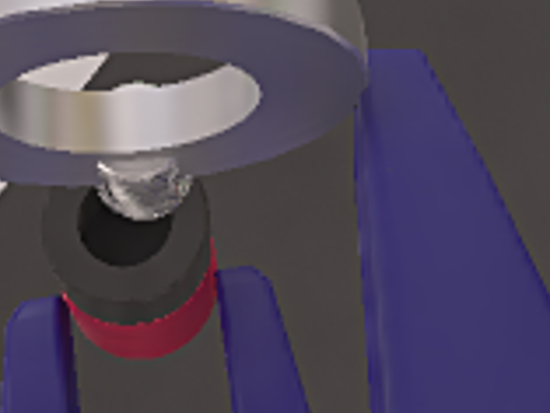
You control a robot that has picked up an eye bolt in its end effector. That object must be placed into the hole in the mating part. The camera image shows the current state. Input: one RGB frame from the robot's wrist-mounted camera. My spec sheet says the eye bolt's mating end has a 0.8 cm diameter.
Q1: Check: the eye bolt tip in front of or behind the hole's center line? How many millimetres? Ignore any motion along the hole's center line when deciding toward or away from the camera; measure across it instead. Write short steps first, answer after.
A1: Tip at (144, 173), hole at (125, 219)
Gap along the axis ≈ 23.0 mm
Pushed straight in, it lands at (162, 248)
Its miss has a component of 39.0 px toward the viewer
Scale that way ≈ 10.63 px/mm
Offset = 39.0 / 10.63 = 3.7 mm
Final answer: In front, 3.7 mm

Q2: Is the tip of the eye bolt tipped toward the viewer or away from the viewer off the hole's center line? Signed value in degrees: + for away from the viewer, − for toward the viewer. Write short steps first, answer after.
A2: If it were straight, the eye bolt would be seen about 18° from end-on
It's seen about 19° from end-on
Its tail end leans 19 - 18 = 1° away from the viewer, so its tip points toward the viewer
Final answer: -1
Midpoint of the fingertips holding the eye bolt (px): (133, 104)
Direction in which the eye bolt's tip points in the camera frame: [-0.02, 0.52, 0.86]
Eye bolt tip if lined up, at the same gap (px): (102, 141)
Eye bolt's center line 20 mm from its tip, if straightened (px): (125, 89)
